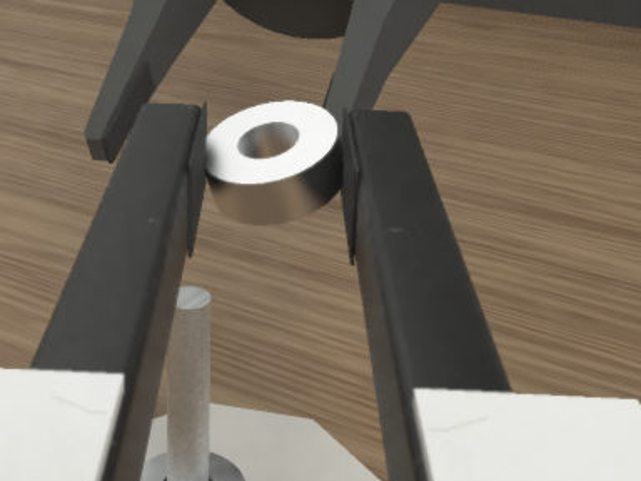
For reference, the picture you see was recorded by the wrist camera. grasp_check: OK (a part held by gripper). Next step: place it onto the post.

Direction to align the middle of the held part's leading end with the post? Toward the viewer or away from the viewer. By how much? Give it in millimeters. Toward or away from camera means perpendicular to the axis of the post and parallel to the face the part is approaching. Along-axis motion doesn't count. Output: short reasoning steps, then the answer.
Lower end at (279, 181), post at (188, 297)
Gap along the axis ≈ 31.9 mm
Pushed straight on, it lands at (275, 328)
Its miss has a component of 29.0 px toward the viewer
Scale that way ≈ 2.53 px/mm
Offset = 29.0 / 2.53 = 11.5 mm
Answer: Away, 11.5 mm

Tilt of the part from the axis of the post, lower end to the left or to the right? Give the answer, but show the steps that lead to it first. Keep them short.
Lower end at (279, 181)
10 mm back along its center line: (268, 139)
If it were straight, that would be at (280, 133)
The difference has a component of 12.8 px to the left
At about 5.22 px/mm, that's 12.8 / 5.22 = 2.5 mm
Its back end leans asin(2.5 / 10) = 14° that way, so its lower end points to the right
Answer: Right

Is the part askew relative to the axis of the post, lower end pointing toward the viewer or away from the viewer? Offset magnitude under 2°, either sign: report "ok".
Away

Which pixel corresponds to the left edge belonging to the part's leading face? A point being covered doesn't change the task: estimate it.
(213, 194)

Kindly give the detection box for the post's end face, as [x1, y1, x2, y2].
[166, 286, 210, 309]
